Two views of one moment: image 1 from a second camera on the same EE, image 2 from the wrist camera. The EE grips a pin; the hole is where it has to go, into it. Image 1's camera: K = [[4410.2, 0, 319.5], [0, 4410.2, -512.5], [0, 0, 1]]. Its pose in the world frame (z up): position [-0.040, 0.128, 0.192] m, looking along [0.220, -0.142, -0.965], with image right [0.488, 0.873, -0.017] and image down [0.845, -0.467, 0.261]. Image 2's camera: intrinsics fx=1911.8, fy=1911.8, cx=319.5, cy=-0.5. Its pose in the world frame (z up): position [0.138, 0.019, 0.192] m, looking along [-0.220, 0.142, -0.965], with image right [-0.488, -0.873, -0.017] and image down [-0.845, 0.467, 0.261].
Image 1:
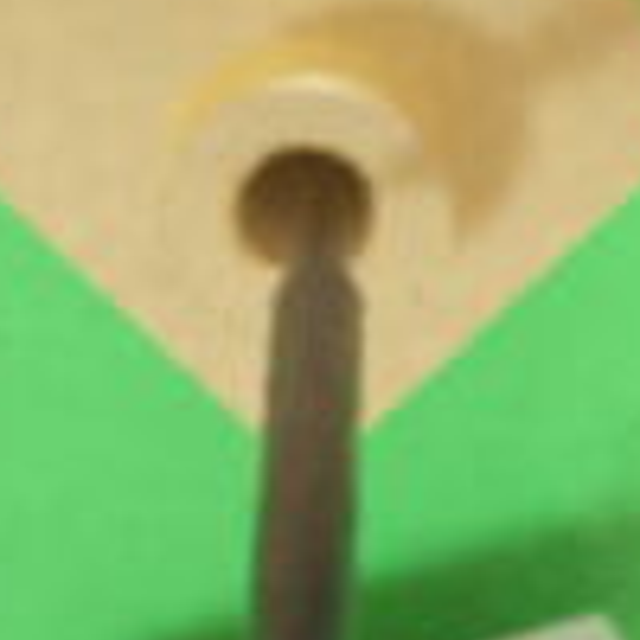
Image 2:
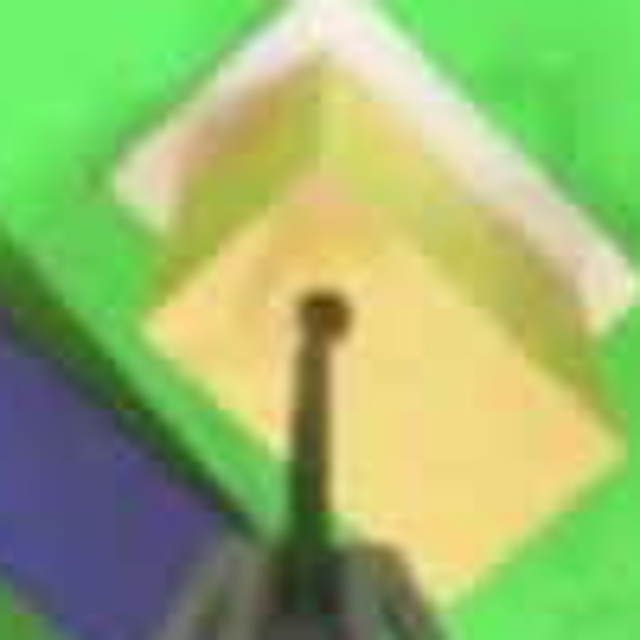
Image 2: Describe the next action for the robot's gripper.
It's lined up and straight, so slide it straight in.
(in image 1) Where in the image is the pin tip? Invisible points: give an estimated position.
[321, 244]
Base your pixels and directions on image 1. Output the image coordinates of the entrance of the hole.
[306, 216]
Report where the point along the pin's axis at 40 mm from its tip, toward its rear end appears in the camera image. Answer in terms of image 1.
[301, 609]
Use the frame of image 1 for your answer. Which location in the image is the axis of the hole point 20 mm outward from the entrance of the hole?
[298, 378]
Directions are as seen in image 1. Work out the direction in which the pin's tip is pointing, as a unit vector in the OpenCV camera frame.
[0.02, -0.26, 0.97]
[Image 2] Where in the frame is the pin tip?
[314, 330]
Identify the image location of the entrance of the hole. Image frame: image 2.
[321, 318]
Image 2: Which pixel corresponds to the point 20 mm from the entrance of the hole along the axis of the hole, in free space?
[319, 389]
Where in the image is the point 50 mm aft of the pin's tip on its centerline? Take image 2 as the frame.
[307, 542]
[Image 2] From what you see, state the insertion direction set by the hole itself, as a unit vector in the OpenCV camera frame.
[0.02, -0.26, 0.97]
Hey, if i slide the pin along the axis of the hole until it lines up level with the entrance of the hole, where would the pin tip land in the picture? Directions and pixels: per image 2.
[314, 318]
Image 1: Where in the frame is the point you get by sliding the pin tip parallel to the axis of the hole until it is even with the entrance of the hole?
[322, 215]
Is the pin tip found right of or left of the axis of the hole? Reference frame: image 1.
right
